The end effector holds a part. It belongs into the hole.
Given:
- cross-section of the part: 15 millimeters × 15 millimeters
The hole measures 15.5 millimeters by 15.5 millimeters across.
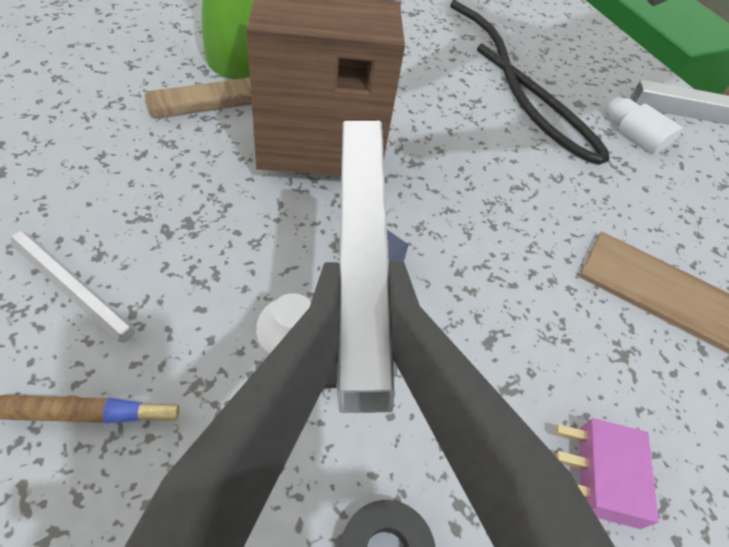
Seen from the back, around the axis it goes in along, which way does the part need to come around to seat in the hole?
Clockwise

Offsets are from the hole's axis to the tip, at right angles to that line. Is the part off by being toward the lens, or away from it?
Toward the lens, 10.4 mm.

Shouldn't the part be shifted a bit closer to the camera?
No

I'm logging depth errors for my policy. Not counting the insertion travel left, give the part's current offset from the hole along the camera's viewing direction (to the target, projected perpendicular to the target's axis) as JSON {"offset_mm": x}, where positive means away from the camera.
{"offset_mm": -10.4}

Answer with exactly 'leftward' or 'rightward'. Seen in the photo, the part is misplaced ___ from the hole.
rightward

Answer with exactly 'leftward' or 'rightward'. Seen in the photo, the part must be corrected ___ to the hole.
leftward
